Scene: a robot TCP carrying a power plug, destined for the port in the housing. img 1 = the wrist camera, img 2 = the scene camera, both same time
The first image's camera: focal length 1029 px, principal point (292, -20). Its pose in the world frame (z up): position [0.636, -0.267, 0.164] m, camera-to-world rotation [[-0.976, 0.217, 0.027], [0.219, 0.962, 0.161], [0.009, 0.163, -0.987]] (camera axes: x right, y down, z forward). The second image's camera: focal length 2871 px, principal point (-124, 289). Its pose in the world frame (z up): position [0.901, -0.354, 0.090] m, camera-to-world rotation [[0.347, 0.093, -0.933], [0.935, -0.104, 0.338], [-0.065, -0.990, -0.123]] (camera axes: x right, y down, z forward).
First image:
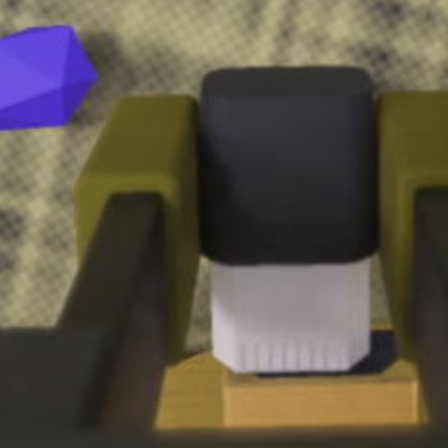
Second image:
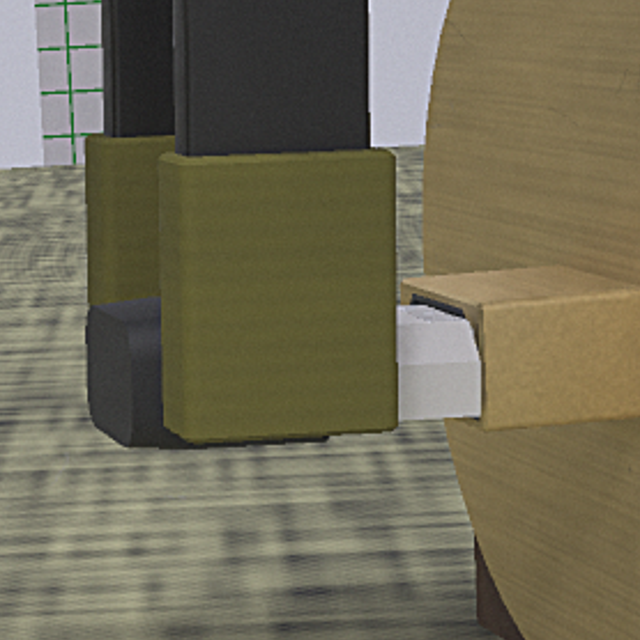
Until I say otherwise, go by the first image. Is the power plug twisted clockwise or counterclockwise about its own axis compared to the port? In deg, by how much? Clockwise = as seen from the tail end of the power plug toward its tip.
0 deg
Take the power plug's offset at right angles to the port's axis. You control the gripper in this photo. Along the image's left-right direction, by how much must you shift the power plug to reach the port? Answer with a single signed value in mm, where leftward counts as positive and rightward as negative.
-3.4 mm
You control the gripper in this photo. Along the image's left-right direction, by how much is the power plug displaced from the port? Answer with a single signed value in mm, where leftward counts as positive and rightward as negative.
+3.4 mm
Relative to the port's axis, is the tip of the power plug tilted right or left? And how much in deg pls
1 deg left
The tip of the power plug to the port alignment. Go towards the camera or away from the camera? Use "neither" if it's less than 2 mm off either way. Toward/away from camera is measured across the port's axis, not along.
neither
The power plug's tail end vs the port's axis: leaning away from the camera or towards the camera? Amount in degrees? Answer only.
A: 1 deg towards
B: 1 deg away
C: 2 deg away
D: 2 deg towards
D
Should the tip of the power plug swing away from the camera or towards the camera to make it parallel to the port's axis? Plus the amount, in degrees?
2 deg towards
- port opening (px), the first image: (318, 353)
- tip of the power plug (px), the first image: (291, 351)
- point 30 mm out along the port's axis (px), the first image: (312, 122)
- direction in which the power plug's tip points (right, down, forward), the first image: [0.01, 0.98, 0.20]
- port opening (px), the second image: (439, 353)
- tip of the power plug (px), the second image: (448, 356)
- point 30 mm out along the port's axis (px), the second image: (156, 378)
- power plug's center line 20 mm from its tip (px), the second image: (257, 367)
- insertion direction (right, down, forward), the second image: [0.98, -0.08, 0.15]
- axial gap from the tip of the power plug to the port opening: 0.4 mm
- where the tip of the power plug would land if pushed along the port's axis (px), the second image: (451, 356)
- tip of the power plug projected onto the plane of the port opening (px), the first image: (291, 354)
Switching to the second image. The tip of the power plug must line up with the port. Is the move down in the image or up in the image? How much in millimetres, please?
0.5 mm up
